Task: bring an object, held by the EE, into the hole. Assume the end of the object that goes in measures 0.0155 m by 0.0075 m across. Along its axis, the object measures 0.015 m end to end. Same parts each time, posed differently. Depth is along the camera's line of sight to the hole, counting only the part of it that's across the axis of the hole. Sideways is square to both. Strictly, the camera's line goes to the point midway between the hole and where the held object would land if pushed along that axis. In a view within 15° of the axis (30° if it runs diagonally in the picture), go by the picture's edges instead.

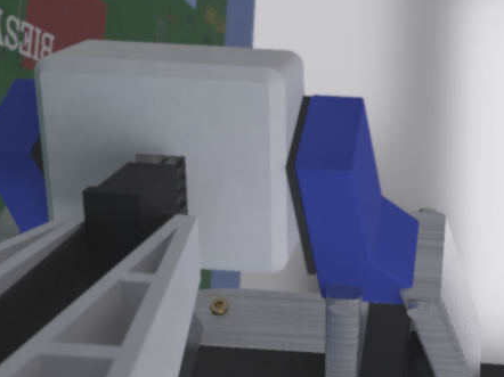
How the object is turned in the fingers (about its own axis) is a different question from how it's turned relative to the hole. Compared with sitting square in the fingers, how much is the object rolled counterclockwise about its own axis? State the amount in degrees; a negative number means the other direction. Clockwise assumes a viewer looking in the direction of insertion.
0
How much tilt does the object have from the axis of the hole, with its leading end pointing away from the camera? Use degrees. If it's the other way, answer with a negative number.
0
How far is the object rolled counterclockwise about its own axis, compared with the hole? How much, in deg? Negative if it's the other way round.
0
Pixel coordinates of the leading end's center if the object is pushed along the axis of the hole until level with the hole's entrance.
(162, 201)
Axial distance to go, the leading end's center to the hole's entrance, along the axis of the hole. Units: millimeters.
3 mm

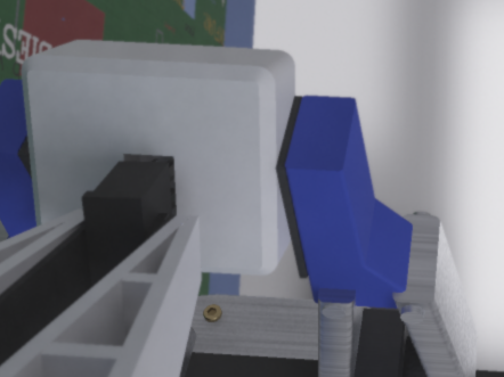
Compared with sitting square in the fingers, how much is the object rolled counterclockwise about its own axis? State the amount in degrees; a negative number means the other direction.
0
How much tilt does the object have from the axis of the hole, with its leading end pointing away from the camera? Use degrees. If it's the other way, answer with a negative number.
1
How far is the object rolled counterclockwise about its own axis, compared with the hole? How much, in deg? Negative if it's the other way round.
0
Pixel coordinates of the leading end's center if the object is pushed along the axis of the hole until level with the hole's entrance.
(151, 203)
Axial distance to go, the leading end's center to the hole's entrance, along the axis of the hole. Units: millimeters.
1 mm

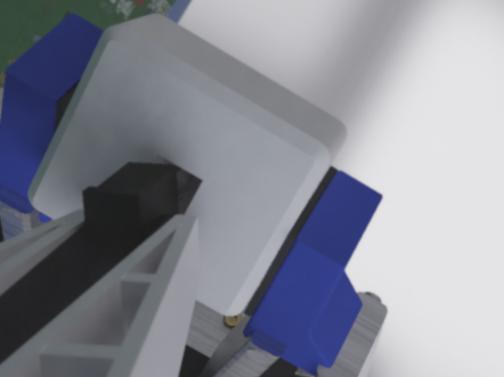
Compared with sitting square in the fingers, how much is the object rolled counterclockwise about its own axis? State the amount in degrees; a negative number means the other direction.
0
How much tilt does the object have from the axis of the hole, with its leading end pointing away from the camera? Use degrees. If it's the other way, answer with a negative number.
1
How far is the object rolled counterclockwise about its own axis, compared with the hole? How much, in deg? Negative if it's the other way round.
28
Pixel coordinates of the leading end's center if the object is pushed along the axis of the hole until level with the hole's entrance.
(157, 206)
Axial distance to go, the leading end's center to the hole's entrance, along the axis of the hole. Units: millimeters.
1 mm

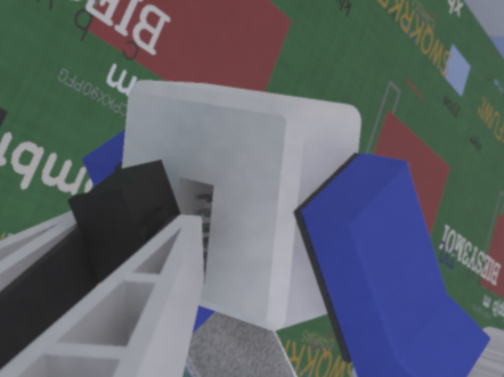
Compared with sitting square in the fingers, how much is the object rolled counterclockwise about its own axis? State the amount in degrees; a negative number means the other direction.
16
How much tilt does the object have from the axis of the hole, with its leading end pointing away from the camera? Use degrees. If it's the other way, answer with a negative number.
25
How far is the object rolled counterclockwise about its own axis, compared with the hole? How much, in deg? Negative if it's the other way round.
16
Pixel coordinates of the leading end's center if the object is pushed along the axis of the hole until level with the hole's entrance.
(180, 205)
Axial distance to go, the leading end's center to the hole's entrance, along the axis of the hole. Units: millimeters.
5 mm

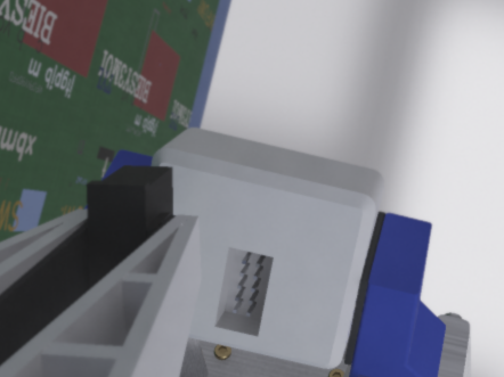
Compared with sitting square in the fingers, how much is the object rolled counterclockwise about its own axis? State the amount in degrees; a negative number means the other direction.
0
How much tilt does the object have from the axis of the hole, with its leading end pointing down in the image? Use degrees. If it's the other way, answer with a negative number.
4
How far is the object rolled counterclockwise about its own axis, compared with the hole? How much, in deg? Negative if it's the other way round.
11
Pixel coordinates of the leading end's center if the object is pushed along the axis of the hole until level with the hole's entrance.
(176, 188)
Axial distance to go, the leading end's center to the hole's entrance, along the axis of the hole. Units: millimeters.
12 mm
